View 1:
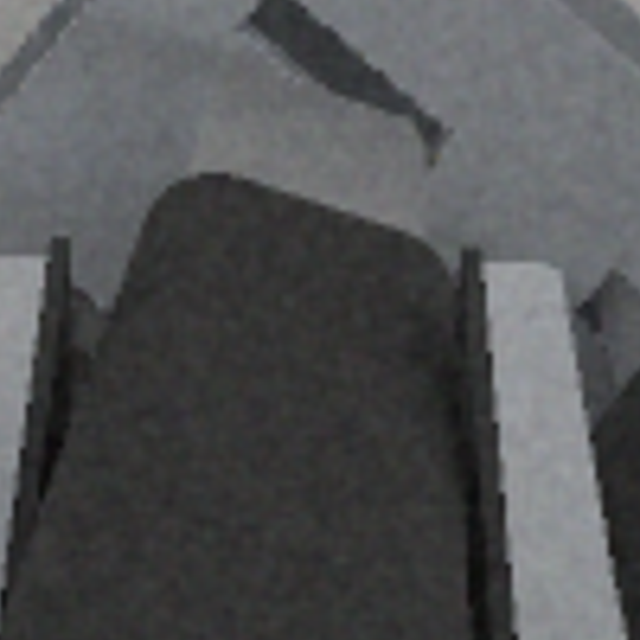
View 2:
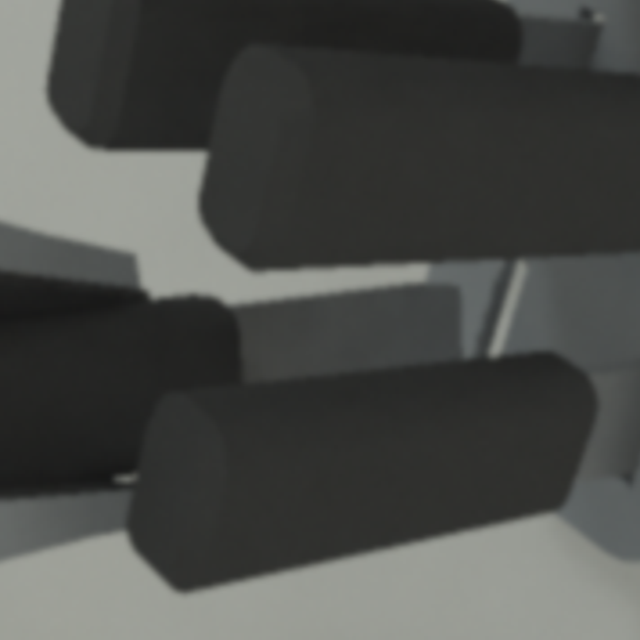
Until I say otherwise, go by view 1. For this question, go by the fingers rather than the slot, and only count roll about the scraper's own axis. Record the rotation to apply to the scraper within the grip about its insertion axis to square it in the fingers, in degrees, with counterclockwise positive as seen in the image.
+15°
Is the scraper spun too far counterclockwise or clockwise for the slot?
Counterclockwise
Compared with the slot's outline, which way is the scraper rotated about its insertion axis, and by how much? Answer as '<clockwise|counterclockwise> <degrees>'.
counterclockwise 23
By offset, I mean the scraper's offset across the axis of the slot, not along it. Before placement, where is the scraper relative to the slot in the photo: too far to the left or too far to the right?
It's too far to the left.
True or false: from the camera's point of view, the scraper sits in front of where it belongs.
True
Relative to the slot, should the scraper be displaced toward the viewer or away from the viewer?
Away from the viewer
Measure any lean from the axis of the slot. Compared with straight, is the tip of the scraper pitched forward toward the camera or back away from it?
The tip is pitched back away from the camera.
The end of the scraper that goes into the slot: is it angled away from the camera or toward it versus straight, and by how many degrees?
Away from the camera, 2°
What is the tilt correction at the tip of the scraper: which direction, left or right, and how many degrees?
Left, 2°
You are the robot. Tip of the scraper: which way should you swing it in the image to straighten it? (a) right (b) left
b
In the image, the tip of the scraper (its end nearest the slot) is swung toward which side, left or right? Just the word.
right
